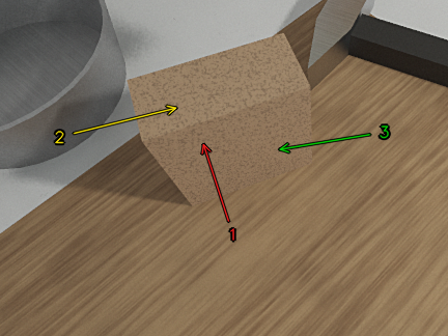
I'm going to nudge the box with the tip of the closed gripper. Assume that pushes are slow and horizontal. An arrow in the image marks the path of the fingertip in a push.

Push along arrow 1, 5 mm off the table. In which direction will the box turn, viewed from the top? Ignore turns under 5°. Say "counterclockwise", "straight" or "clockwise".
clockwise
